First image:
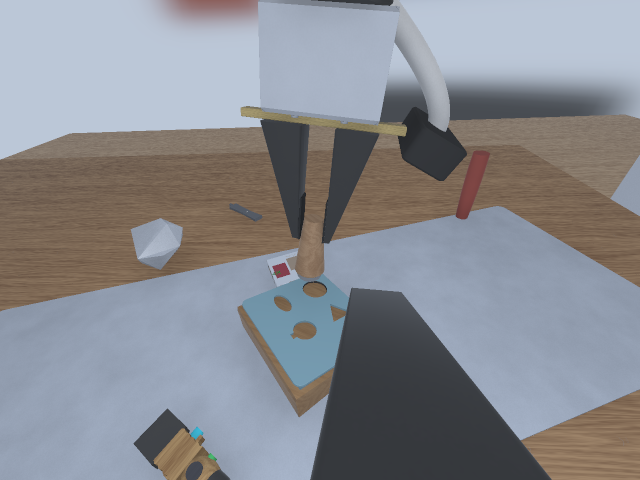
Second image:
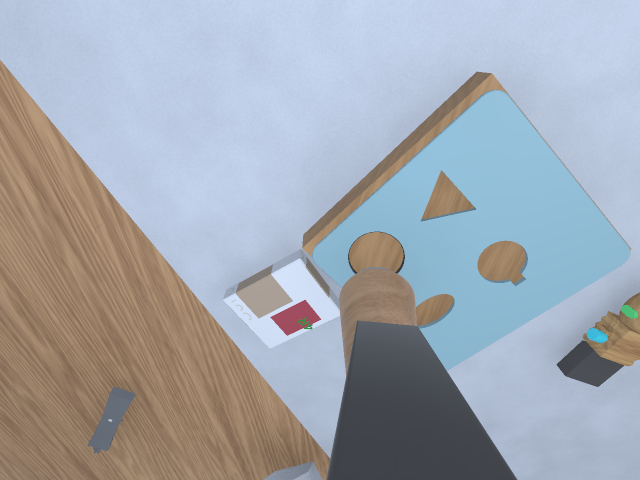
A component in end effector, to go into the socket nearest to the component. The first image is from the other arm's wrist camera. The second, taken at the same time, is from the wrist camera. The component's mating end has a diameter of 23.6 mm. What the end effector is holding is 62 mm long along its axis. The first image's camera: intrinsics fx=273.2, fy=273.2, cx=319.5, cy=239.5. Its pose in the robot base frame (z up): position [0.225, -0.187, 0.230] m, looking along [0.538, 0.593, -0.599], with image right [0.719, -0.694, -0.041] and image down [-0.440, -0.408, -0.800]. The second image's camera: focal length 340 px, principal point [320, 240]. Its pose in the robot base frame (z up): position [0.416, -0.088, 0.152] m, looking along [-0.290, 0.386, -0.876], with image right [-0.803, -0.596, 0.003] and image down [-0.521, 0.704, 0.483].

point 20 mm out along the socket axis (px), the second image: [378, 280]
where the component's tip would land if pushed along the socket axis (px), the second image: [374, 272]
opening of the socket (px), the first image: [314, 288]

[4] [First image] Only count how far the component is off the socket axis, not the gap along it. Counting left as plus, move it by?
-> -7.1 mm

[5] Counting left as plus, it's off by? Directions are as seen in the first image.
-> 7.1 mm
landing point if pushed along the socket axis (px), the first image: [308, 287]
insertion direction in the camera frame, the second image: [0.11, -0.38, 0.92]

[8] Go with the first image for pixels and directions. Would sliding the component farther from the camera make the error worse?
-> Yes
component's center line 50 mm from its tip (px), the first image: [312, 229]
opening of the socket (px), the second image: [376, 257]
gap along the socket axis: 16.9 mm

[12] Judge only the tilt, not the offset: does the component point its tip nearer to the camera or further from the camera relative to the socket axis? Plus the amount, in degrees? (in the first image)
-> 0°
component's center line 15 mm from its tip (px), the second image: [377, 313]
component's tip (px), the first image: [309, 274]
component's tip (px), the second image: [375, 292]
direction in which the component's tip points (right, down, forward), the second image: [0.11, -0.38, 0.92]
